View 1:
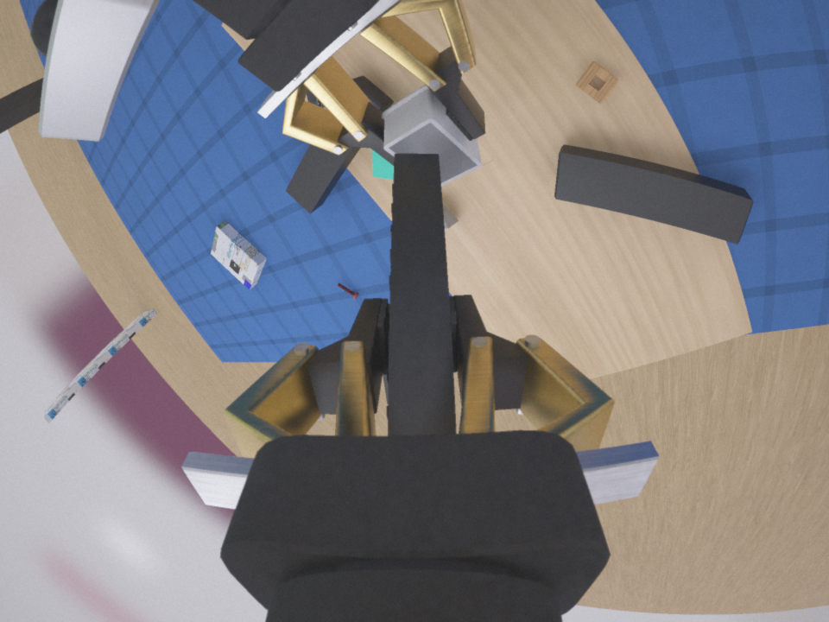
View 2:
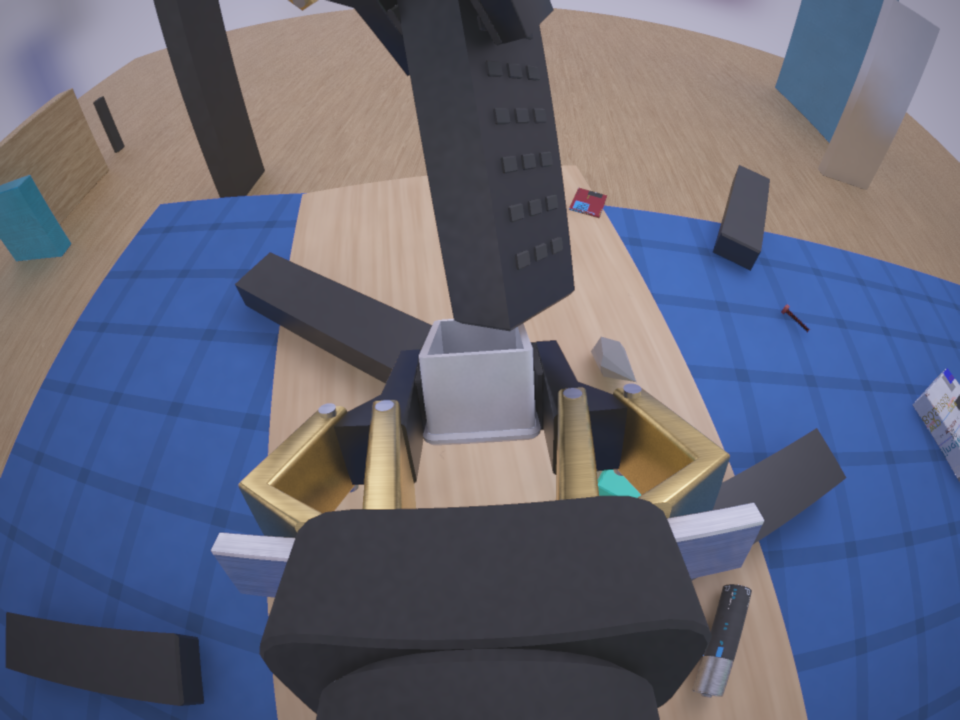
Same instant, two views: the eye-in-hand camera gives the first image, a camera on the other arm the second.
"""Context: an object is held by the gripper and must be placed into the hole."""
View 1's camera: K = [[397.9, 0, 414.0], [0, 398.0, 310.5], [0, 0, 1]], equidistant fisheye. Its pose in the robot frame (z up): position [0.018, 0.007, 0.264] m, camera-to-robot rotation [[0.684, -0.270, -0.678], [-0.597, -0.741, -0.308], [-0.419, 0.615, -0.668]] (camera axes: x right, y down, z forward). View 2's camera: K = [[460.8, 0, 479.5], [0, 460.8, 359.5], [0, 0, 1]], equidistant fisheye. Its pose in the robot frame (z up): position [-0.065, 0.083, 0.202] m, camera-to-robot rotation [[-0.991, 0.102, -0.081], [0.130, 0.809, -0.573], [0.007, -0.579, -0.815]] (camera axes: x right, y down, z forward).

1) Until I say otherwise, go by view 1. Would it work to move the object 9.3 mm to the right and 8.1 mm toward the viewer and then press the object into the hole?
No. Swing the object's back end 8 deg away from the viewer, pivoting on its tip. Turn it 41 deg anticlockwise, as seen from its back end. Then make that move, and guide it straight in.

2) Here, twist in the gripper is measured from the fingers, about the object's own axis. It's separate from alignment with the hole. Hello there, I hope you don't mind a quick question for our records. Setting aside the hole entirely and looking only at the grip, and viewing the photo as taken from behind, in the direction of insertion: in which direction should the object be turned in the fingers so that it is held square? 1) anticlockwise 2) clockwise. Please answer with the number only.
1

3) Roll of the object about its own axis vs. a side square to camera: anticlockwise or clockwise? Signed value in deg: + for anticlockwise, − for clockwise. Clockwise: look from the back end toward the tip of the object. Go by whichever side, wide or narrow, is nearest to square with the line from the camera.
-2
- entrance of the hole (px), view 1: (434, 156)
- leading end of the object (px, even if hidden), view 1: (415, 177)
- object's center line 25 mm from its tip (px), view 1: (416, 215)
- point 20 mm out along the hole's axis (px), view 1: (436, 189)
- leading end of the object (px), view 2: (517, 308)
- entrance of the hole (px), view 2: (476, 333)
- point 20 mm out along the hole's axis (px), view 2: (471, 264)
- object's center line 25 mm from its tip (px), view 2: (505, 223)
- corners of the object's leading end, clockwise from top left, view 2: (461, 323), (523, 291), (569, 295), (509, 331)
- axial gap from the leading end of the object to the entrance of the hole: 6.1 mm
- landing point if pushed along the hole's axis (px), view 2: (518, 329)
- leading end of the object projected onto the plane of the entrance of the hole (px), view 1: (415, 168)

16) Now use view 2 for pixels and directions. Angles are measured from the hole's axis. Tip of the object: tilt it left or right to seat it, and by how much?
Left by 5°
